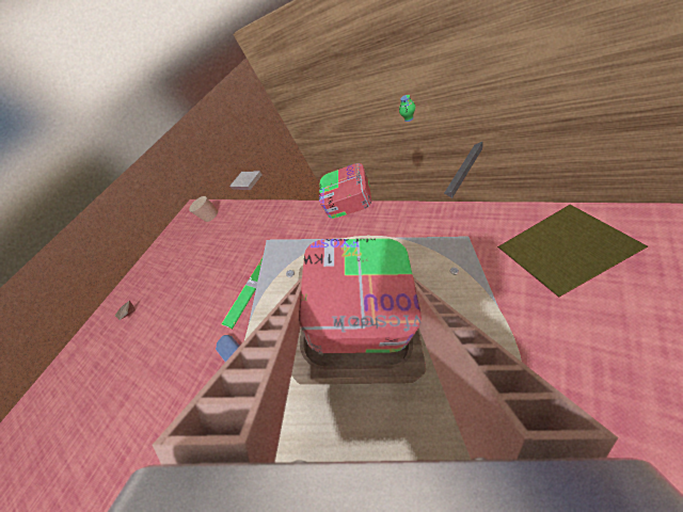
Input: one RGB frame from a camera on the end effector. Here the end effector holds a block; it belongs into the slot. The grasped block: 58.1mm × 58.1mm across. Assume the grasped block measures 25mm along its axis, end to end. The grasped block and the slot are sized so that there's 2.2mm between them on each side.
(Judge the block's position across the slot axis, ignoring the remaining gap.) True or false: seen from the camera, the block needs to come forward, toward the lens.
True
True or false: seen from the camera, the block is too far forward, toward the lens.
False
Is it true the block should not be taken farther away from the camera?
Yes
